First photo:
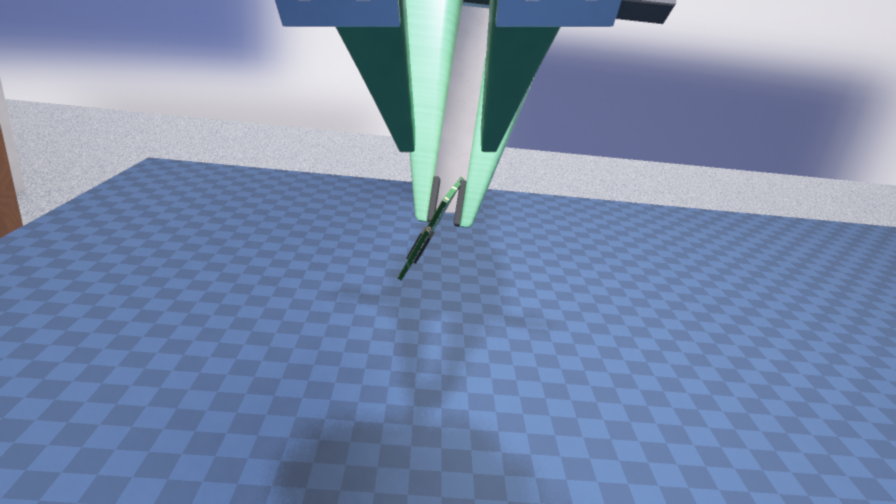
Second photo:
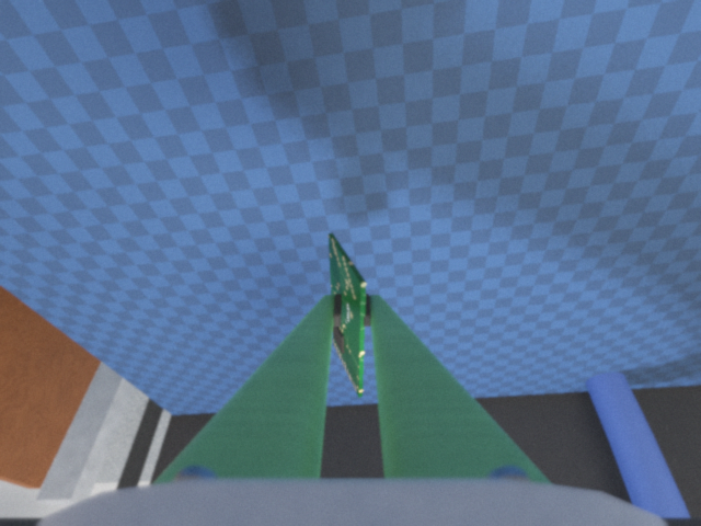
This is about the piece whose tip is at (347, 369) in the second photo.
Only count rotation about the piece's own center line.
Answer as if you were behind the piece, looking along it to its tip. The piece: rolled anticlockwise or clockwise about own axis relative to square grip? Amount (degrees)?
anticlockwise, 23 deg
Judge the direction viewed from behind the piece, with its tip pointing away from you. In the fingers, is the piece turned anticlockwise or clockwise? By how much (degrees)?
anticlockwise, 23 deg
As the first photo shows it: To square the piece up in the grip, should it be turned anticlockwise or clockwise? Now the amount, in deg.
anticlockwise, 23 deg
